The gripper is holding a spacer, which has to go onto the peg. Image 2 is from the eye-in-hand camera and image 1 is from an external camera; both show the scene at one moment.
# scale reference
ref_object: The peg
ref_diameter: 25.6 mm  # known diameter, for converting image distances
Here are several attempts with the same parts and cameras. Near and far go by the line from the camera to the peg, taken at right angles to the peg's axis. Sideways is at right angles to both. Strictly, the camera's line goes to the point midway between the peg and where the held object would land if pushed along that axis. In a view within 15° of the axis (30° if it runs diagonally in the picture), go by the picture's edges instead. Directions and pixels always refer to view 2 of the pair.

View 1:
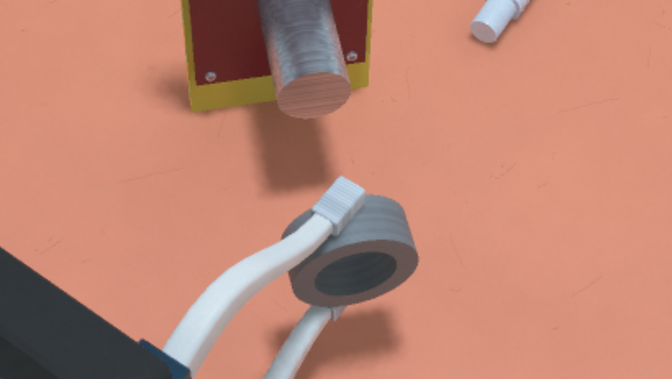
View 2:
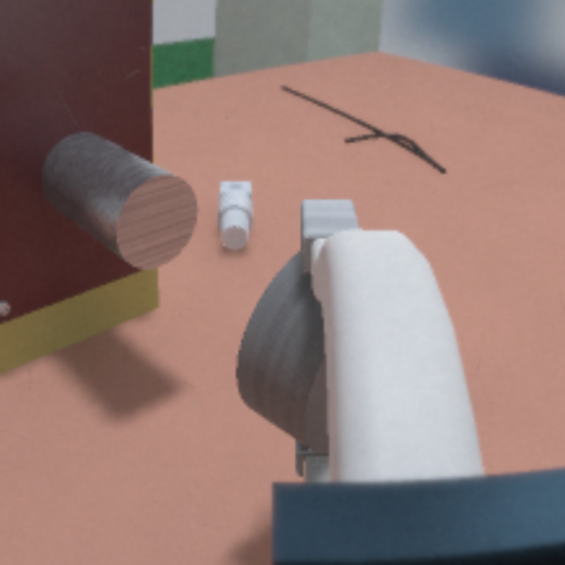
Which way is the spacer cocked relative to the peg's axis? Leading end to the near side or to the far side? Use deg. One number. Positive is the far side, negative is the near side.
-4
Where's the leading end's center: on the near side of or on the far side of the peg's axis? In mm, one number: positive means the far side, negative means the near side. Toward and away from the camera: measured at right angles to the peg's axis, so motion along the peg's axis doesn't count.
2.5
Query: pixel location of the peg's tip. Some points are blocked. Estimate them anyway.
(158, 222)
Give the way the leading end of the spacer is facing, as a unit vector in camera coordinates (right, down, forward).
[-0.78, -0.32, 0.54]
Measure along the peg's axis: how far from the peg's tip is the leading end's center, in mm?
51.9 mm

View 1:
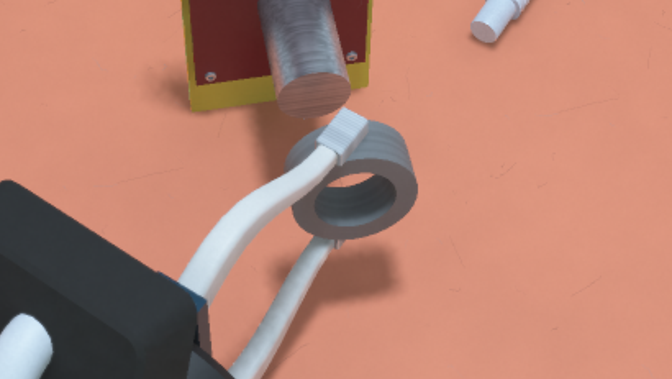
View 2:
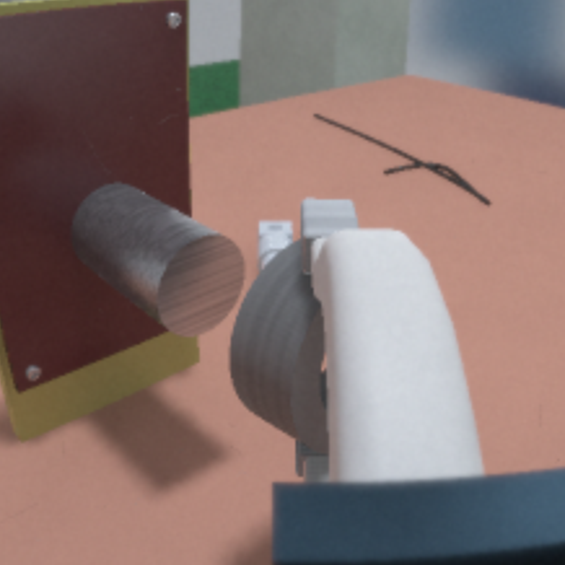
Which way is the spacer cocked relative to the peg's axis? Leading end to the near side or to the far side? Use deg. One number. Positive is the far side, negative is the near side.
4
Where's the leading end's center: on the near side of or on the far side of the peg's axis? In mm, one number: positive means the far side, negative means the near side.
3.8
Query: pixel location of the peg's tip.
(203, 286)
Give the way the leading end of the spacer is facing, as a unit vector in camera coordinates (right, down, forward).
[-0.73, -0.18, 0.67]
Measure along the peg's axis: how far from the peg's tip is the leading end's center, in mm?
28.3 mm

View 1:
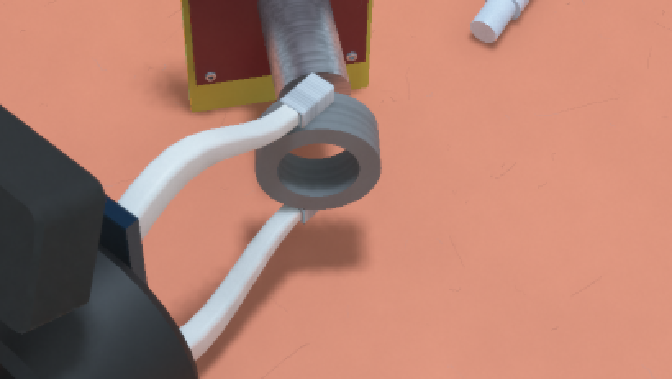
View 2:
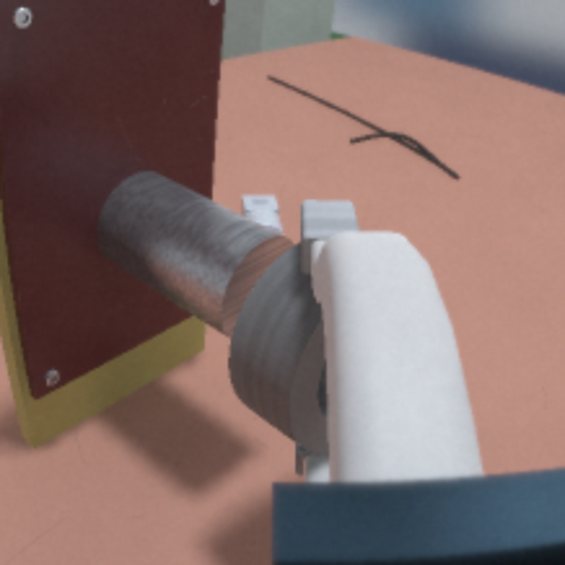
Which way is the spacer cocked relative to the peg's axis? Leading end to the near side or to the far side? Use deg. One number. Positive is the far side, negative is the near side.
10
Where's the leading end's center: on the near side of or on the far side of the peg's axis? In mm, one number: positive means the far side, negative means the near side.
-0.5
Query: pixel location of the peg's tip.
(261, 289)
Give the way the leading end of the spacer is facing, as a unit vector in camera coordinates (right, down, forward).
[-0.71, -0.26, 0.65]
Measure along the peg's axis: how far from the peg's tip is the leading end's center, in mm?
14.1 mm

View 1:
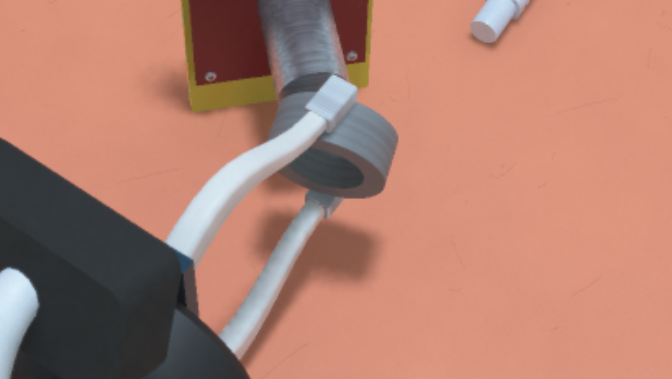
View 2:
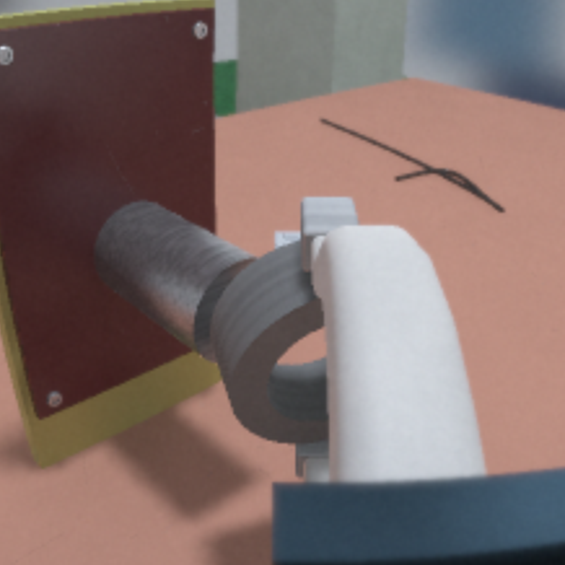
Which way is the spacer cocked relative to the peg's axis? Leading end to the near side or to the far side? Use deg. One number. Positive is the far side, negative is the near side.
14
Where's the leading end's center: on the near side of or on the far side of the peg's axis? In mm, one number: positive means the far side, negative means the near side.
1.3
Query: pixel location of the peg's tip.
(239, 312)
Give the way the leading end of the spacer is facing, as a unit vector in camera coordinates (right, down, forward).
[-0.34, -0.48, 0.81]
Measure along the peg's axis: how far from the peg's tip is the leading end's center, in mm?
15.8 mm

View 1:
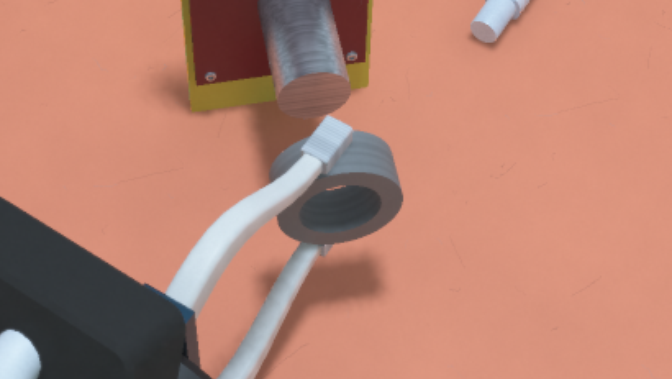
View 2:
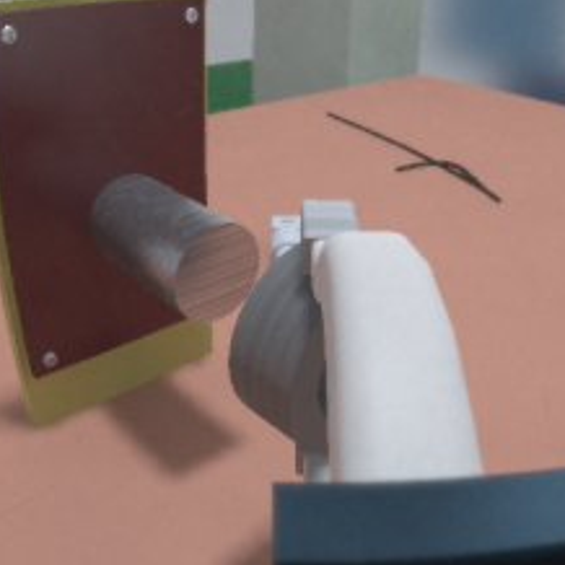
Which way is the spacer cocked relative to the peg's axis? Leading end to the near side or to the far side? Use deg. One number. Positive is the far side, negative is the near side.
0
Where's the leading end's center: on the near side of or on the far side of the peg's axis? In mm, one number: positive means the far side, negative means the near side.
0.0
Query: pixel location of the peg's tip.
(218, 273)
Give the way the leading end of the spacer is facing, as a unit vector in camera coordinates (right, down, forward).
[-0.71, -0.26, 0.65]
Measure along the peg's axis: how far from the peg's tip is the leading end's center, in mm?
29.8 mm
